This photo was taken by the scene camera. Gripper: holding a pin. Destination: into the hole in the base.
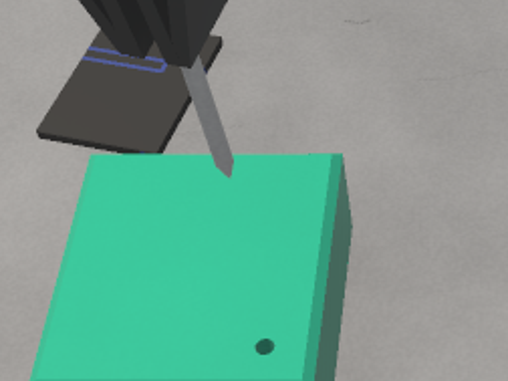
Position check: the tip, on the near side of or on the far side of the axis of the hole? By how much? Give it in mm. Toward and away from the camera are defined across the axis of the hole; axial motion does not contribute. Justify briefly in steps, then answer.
Tip at [229, 176], hole at [264, 346]
Gap along the axis ≈ 30.6 mm
Pushed straight in, it lands at [257, 313]
Its miss has a component of 34.1 px to the far side
Scale that way ≈ 5.22 px/mm
Offset = 34.1 / 5.22 = 6.5 mm
Answer: 6.5 mm to the far side
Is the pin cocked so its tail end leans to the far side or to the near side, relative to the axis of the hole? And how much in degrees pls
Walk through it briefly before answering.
Tip at [229, 176]
20 mm back along its center line: [201, 95]
If it were straight, that would be at [208, 74]
The difference has a component of 17.9 px to the near side
At about 5.22 px/mm, that's 17.9 / 5.22 = 3.4 mm
Its tail end leans asin(3.4 / 20) = 10° that way, so its tip points to the far side
Answer: 10 degrees to the near side
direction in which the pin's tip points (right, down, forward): [0.05, 0.58, 0.81]
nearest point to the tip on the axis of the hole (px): [237, 210]
